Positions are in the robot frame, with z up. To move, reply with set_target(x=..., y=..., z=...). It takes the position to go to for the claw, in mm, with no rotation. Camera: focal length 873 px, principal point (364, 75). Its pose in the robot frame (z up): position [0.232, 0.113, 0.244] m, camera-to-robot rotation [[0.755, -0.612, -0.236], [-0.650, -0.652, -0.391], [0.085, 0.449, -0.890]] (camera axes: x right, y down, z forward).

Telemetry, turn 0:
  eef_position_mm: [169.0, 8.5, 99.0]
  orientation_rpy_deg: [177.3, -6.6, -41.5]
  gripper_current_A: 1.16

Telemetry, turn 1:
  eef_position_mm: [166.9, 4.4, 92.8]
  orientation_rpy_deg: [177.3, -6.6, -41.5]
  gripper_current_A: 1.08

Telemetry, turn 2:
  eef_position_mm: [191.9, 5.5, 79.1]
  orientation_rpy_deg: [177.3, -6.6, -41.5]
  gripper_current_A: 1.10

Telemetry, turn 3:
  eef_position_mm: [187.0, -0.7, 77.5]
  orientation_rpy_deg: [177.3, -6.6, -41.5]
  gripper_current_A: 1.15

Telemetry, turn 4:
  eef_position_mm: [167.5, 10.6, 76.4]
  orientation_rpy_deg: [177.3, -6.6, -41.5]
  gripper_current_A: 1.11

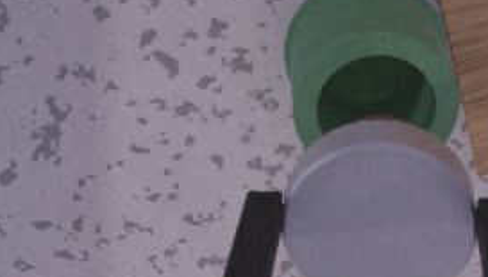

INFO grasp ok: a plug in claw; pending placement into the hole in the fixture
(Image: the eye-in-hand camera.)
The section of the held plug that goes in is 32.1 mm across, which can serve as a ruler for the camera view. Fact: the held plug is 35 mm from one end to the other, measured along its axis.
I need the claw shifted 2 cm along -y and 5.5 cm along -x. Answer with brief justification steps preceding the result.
Now at [167.5, 10.6, 76.4]
Move by [-55.0, -20.0, 0.0]
x: 167.5 - 55.0 = 112.5
y: 10.6 - 20.0 = -9.4
z: 76.4 + 0.0 = 76.4
Final answer: set_target(x=112.5, y=-9.4, z=76.4)

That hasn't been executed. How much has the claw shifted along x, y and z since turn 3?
[-19.5, 11.3, -1.1]

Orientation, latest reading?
[177.3, -6.6, -41.5]

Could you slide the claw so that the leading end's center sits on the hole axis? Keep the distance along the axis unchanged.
set_target(x=172.4, y=16.4, z=76.4)
